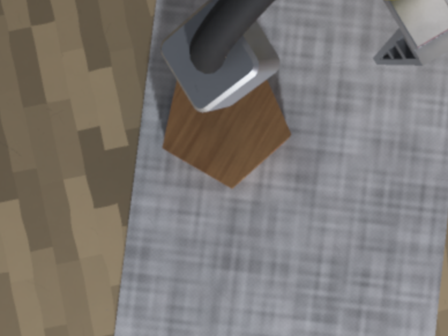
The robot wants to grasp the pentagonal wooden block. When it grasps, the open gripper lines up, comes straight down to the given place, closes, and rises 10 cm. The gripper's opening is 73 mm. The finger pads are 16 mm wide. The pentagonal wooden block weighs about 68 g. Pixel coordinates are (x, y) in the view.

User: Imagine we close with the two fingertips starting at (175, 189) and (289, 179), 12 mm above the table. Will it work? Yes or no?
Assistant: No
